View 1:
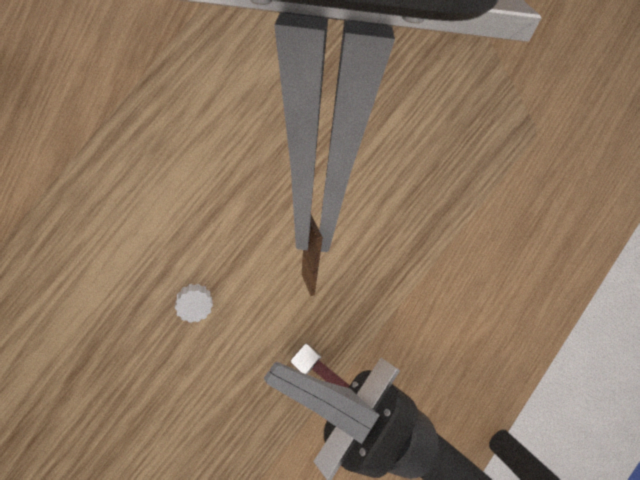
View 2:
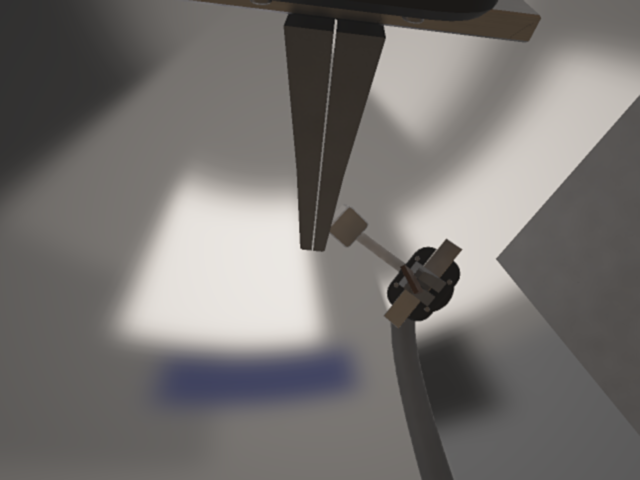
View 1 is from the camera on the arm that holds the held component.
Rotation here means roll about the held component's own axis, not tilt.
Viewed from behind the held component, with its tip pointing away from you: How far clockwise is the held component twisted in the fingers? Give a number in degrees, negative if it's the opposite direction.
-25

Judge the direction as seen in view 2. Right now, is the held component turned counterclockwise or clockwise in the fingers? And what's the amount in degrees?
25 degrees clockwise
